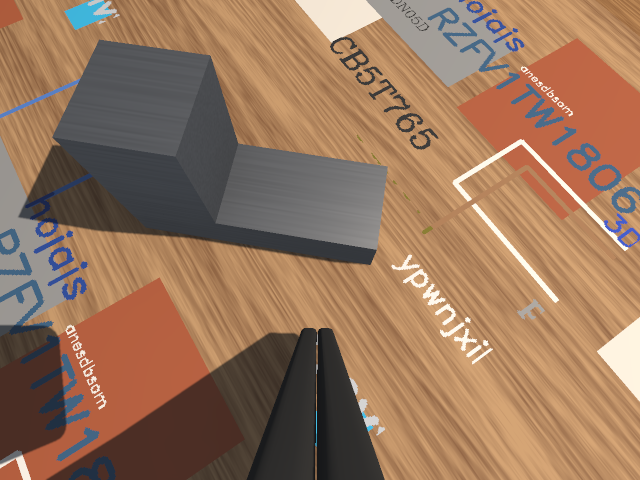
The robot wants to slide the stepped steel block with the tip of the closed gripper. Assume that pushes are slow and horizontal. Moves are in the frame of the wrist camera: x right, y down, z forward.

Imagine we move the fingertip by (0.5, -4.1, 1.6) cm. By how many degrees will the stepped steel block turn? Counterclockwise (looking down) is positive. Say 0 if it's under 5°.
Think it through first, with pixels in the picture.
The push goes from (317, 344) to (334, 197).
In the picture, it goes mostly up.
The center of mass is at (221, 174). Projected to the push's height, it's at (228, 190).
The push's line passes right of the center of mass.
Pushing up, right of the center of mass, turns it counterclockwise.
Answer: 24

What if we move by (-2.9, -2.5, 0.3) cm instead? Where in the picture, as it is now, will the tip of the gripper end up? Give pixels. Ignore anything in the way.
(214, 252)

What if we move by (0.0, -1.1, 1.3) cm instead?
(317, 295)

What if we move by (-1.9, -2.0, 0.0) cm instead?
(248, 270)

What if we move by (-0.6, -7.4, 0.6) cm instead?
(296, 79)
